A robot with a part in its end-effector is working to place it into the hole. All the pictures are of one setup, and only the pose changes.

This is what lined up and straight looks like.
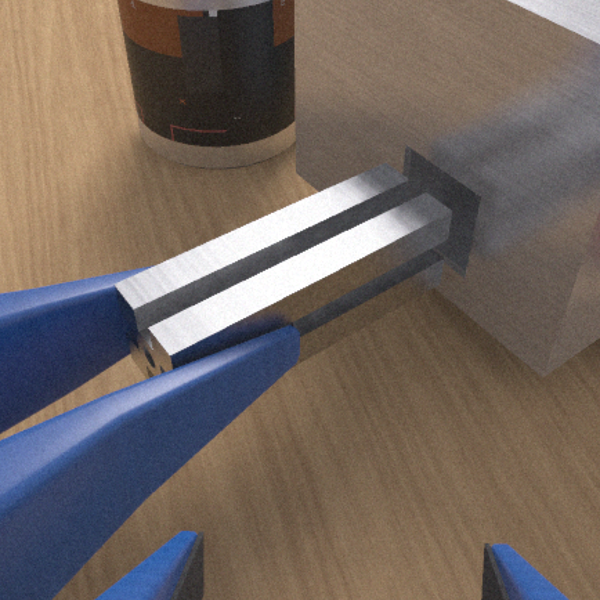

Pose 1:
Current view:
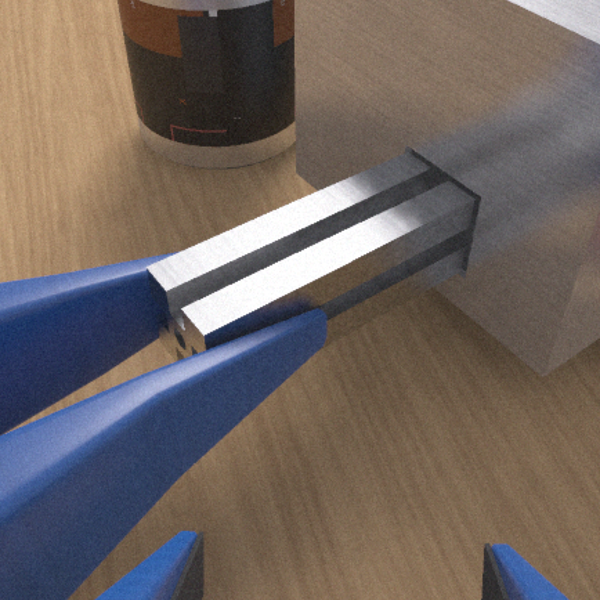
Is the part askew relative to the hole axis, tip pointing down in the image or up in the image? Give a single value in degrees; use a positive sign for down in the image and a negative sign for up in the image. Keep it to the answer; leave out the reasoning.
0
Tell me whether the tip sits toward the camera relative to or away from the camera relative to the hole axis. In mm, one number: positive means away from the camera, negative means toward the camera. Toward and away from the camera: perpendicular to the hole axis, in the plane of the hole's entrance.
0
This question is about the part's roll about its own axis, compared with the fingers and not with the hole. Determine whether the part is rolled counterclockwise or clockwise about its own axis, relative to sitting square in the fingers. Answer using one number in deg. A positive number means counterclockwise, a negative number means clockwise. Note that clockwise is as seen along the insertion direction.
0
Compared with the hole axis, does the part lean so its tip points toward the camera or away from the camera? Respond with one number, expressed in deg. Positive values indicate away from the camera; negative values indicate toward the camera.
0
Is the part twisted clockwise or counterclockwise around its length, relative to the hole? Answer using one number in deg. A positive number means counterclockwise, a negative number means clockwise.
0

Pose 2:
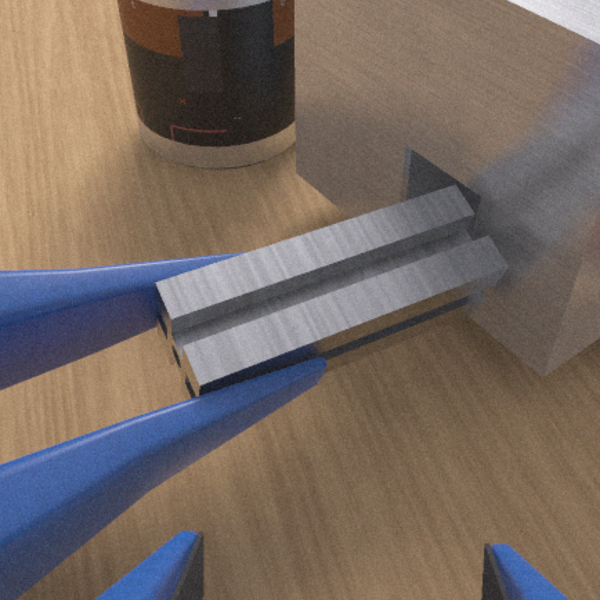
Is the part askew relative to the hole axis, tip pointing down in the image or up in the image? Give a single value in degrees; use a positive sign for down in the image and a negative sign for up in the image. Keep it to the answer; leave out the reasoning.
7
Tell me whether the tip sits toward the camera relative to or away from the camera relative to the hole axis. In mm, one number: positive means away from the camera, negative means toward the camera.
-7
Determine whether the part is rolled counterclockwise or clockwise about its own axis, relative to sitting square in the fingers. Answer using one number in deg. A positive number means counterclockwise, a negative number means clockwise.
0
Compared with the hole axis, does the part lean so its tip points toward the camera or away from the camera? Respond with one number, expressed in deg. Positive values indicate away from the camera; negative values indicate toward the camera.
-5
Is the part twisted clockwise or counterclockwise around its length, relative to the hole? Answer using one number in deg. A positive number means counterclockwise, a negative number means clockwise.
-19

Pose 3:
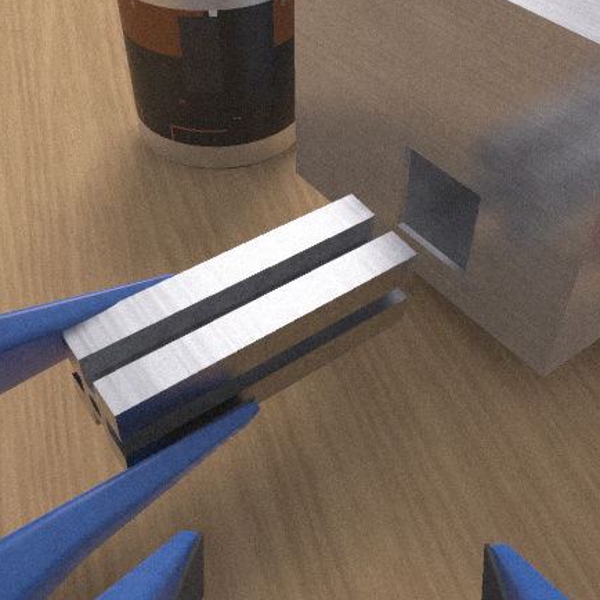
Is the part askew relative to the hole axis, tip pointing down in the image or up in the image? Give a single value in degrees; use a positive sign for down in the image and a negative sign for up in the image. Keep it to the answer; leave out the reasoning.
0
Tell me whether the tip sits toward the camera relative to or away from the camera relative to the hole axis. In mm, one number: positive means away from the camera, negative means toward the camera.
0
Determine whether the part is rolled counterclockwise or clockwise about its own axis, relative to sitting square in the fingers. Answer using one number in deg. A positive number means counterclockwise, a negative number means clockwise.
21
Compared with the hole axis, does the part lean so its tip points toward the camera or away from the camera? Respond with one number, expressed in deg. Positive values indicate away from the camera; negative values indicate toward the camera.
0
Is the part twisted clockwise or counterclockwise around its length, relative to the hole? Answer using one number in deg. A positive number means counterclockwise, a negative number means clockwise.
-5

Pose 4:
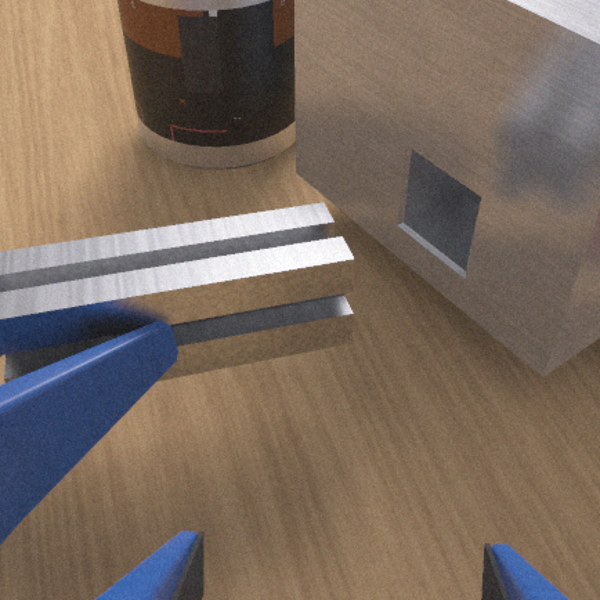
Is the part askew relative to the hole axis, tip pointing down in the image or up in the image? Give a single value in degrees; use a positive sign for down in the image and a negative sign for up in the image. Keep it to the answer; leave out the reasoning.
17
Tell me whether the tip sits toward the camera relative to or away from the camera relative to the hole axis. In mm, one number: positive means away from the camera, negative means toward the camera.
-3
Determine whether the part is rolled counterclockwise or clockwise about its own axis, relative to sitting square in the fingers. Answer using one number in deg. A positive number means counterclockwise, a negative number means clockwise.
-3
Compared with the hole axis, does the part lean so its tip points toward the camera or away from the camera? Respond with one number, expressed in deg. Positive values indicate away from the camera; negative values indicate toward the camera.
-13
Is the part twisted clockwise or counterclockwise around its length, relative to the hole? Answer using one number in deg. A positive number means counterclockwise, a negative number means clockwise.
7

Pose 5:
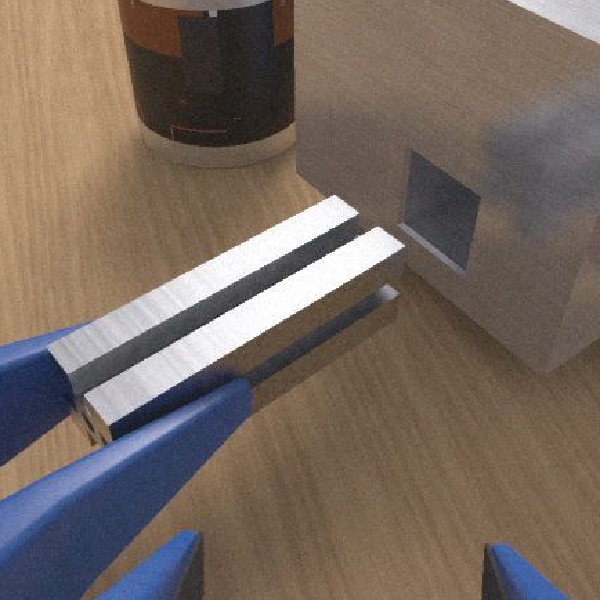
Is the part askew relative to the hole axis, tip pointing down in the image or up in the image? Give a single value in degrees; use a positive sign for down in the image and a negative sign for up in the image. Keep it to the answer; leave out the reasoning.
-3
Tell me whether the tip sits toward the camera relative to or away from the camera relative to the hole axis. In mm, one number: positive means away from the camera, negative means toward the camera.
-1
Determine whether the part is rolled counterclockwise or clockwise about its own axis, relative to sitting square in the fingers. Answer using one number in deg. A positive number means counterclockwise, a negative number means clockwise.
0
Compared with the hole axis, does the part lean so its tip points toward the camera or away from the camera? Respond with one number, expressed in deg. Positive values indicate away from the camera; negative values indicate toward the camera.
2
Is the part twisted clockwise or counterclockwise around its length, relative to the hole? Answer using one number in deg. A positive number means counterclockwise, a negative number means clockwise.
0
